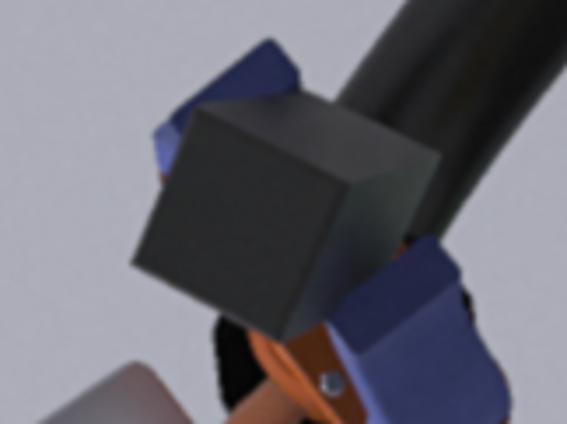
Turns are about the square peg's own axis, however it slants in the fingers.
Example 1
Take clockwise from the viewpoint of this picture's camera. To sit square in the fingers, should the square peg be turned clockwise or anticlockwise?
Clockwise

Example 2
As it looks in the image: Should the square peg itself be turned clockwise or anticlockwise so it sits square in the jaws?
Clockwise

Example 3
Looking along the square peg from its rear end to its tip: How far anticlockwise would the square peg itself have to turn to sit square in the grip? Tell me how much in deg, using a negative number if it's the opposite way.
24
